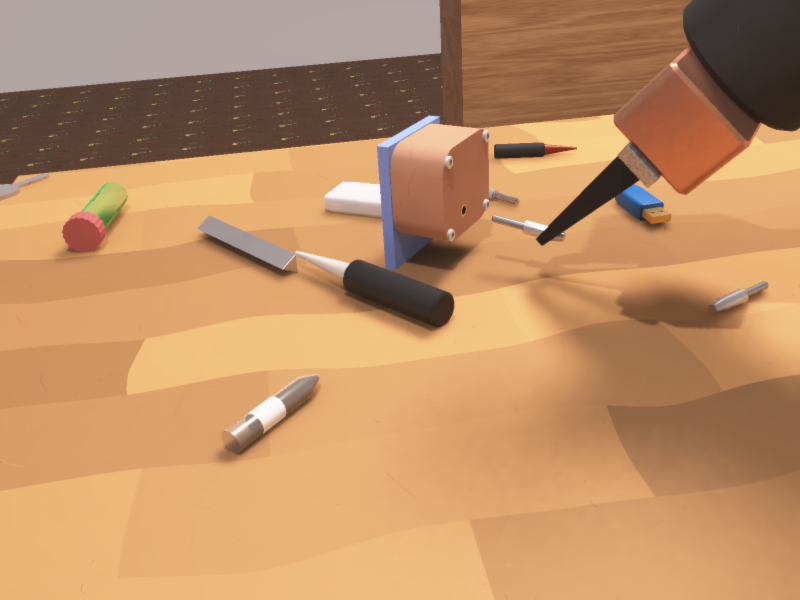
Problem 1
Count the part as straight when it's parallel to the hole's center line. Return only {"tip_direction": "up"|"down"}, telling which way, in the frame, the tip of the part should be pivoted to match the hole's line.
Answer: {"tip_direction": "down"}

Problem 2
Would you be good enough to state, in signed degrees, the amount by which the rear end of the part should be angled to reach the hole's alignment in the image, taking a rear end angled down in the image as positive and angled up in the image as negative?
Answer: -6°

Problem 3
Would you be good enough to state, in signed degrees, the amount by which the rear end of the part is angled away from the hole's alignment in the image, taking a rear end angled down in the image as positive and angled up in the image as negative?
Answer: +6°

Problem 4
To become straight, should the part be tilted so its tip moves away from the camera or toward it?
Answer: It should be tilted so its tip moves away from the camera.

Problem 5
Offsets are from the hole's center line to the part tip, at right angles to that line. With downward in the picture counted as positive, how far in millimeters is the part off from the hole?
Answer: +2 mm

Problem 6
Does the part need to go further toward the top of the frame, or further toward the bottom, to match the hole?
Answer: Further toward the top

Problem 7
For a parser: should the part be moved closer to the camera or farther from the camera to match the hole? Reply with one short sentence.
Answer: It should be moved closer to the camera.

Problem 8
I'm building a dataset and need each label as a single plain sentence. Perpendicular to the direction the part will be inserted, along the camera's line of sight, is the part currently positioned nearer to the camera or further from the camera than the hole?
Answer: It is positioned further from the camera.

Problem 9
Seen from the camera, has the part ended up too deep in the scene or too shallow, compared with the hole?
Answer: Too deep
